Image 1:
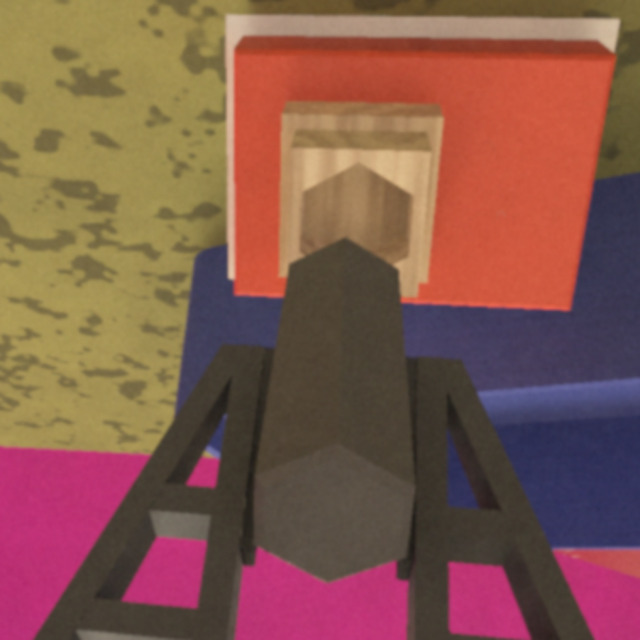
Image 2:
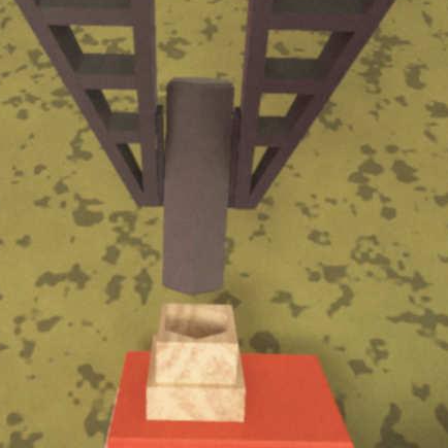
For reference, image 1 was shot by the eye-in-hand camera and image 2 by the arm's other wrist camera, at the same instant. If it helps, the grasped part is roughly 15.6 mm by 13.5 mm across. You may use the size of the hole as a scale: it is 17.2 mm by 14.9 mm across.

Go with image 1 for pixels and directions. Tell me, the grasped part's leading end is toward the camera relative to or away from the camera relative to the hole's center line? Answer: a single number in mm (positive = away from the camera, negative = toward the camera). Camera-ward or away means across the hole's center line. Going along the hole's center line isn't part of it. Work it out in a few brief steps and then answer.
Image 1: tip at (341, 291), hole at (355, 224)
Image 2: tip at (192, 282), hole at (196, 322)
Let g be the gap along the axis, d the offset away from image 1's camera, and s the offset to the right in image 1
s ≈ -1.2 mm
In image 1 it looks 8.4 mm out along the axis: 0.33 g + 0.94 d + 0.01 s = 8.4
In image 2 it looks 8.9 mm out along the axis: 0.9 g - 0.44 d + 0.01 s = 8.9
Solving: g = 12.2 mm, d = 4.7 mm
So: 4.7
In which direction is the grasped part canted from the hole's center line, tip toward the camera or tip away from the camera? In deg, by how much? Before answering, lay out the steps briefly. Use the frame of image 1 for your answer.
Tip at (341, 291)
30 mm back along its center line: (335, 423)
If it were straight, that would be at (332, 411)
The difference has a component of 12.1 px away from the camera
At about 8.63 px/mm, that's 12.1 / 8.63 = 1.4 mm
Its tail end leans asin(1.4 / 30) = 3° that way, so its tip points toward the camera
So: 3° toward
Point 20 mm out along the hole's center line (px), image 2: (198, 243)
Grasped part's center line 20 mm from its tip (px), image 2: (196, 198)
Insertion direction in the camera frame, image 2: [-0.02, 0.97, 0.25]
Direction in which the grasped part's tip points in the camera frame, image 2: [-0.04, 0.95, 0.29]
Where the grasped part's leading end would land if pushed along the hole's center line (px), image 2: (191, 331)
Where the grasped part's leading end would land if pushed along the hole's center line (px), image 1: (344, 256)
